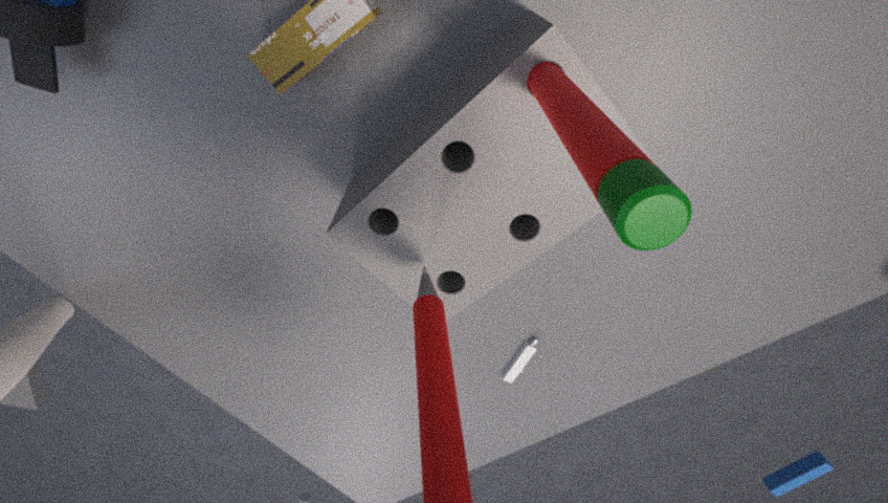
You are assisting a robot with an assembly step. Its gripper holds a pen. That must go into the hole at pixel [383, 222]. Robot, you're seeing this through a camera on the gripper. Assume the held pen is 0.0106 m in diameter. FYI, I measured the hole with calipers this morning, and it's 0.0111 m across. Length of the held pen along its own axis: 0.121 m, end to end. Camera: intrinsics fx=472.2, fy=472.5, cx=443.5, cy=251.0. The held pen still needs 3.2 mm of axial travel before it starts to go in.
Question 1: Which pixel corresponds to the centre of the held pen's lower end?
(424, 267)

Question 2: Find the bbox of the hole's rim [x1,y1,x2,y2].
[368, 208, 398, 235]

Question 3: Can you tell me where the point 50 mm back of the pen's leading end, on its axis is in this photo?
(433, 360)

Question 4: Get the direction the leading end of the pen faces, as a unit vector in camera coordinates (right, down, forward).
[-0.09, -0.52, 0.85]

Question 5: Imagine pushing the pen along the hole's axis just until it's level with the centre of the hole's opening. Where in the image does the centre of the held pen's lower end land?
(424, 262)

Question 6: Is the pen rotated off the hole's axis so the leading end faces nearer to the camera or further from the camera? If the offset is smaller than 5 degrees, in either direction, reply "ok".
ok

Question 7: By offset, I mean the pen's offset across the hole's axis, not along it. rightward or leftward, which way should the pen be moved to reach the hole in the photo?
leftward

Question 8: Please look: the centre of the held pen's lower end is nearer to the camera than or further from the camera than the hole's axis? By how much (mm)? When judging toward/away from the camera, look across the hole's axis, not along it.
Further, 14.3 mm

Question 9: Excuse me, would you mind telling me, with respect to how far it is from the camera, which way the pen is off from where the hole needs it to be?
Too far from the camera

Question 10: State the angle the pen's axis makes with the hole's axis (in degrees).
6 degrees
